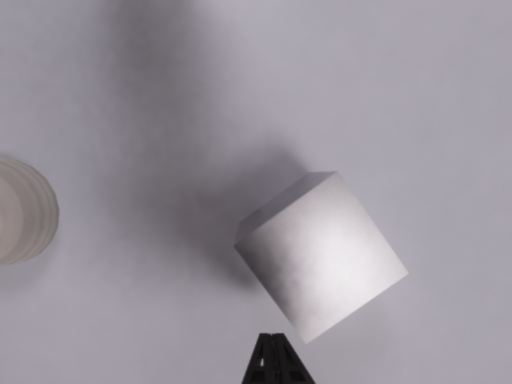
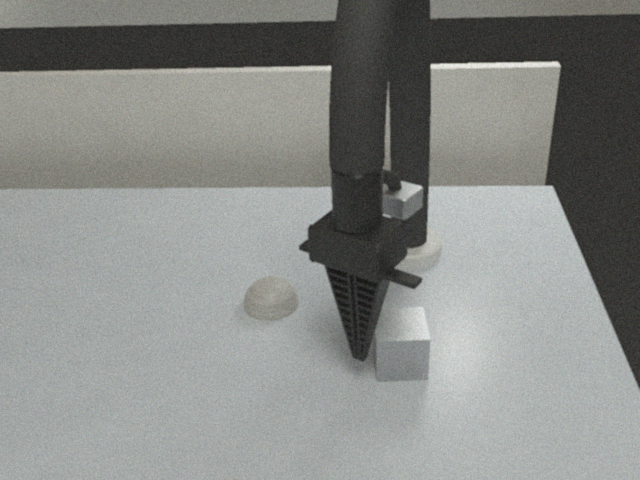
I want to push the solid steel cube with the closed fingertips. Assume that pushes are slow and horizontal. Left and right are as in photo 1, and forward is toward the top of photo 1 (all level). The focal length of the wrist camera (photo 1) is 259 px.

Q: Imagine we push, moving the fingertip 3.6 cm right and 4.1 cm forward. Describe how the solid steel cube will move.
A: It slides, and turns counterclockwise by about 45° (seen from above).

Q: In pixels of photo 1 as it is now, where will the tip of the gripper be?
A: (341, 263)

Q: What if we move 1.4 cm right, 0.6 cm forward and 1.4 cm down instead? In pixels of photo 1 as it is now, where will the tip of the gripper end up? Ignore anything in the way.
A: (293, 314)

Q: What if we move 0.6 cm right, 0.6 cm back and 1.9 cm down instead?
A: (279, 328)
